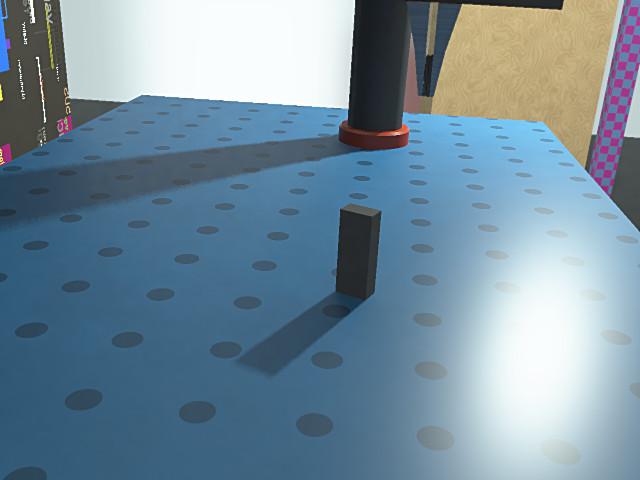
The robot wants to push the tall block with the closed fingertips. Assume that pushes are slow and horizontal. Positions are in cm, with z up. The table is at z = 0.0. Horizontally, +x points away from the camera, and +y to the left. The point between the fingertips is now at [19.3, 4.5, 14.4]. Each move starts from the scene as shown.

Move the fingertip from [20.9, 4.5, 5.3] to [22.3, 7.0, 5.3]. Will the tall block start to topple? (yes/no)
yes

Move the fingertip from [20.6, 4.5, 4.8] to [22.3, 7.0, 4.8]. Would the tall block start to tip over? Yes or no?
Yes

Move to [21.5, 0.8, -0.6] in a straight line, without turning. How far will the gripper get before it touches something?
About 14.0 cm

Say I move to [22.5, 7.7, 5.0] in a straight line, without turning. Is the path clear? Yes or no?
No
